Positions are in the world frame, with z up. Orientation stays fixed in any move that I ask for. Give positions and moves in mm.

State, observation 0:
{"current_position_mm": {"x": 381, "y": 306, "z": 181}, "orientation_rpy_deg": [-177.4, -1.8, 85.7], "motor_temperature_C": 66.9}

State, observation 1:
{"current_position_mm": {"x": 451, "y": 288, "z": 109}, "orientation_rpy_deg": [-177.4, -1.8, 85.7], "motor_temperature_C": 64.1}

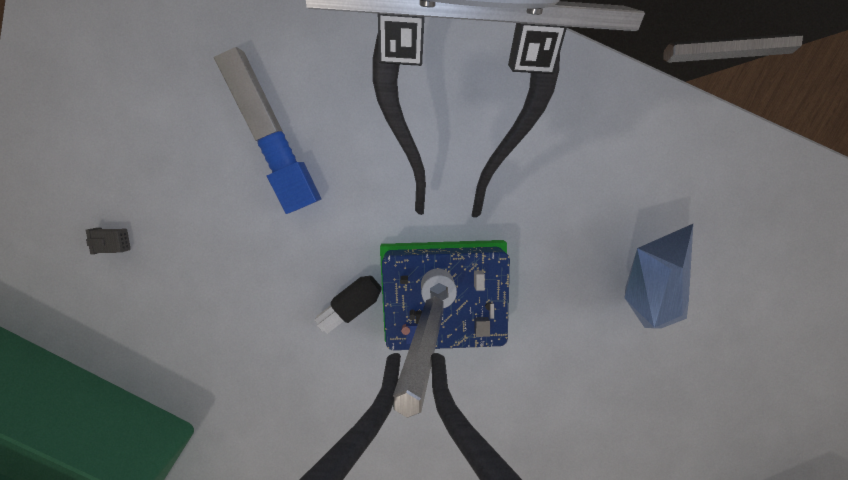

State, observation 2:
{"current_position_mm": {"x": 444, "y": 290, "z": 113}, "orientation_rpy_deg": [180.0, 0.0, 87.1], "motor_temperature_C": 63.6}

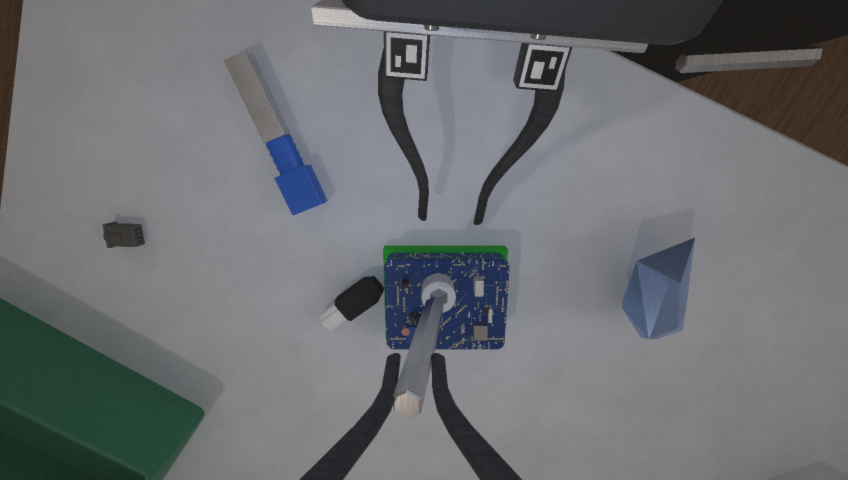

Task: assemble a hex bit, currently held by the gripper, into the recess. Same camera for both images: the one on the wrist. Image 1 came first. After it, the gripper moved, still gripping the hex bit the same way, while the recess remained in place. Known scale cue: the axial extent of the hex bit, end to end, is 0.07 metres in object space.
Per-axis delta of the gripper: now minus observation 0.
{"x": 63, "y": -16, "z": -68}
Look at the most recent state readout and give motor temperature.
63.6 C
